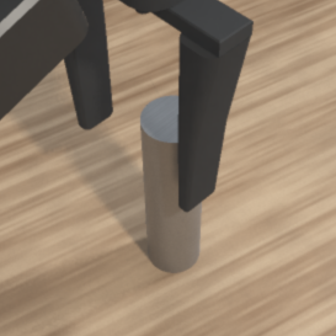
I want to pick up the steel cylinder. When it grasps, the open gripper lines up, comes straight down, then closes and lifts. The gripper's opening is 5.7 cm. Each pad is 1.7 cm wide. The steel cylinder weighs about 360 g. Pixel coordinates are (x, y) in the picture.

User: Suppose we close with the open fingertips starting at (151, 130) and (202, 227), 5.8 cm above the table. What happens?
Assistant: It's held firmly, and lifts cleanly.
